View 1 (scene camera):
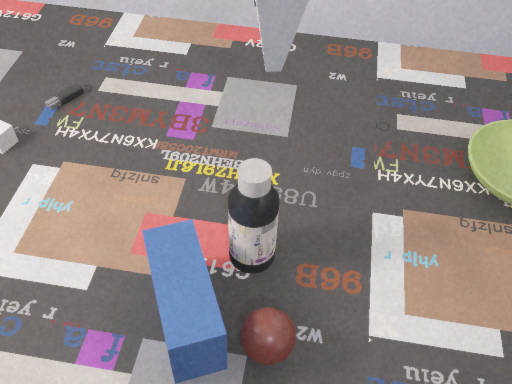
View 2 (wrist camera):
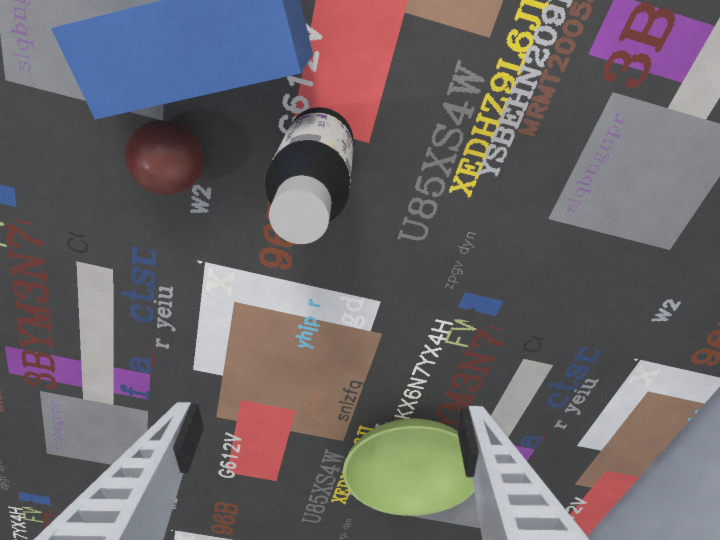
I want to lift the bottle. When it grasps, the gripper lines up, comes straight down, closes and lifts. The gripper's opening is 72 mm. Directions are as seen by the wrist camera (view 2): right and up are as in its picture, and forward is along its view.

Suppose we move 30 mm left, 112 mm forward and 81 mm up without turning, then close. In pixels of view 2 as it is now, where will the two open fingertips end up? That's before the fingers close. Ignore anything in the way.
(212, 191) and (354, 192)

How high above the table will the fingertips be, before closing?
96 mm

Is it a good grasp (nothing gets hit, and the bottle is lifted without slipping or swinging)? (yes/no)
yes
